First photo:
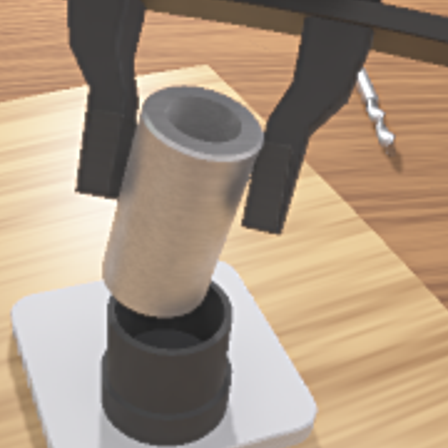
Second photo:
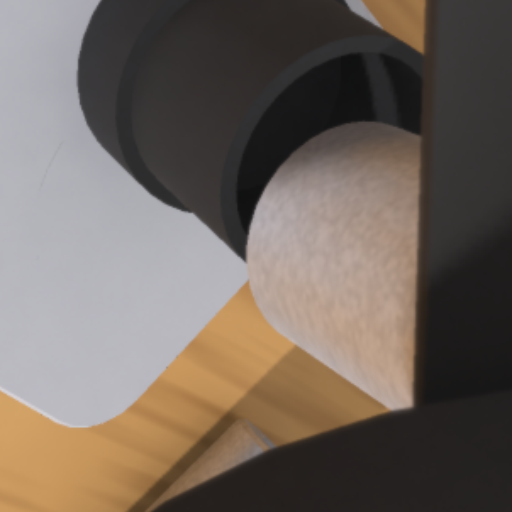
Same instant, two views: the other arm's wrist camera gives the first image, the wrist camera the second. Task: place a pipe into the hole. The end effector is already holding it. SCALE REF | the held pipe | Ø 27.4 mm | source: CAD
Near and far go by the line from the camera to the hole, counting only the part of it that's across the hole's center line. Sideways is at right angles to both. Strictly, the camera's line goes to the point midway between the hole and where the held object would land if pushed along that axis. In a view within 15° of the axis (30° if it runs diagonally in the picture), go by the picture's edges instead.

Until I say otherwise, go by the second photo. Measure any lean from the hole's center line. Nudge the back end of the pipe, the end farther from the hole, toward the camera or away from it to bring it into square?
Away from it
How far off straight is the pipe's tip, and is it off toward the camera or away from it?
8°, away from the camera
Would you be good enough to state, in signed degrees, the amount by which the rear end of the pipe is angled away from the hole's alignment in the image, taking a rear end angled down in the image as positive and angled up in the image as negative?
-8°
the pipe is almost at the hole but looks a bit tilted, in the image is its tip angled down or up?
its tip is angled down.
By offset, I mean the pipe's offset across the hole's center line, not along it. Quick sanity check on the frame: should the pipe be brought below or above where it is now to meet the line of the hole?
Above
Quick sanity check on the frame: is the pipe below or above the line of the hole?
Below
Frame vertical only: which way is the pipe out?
Toward the bottom
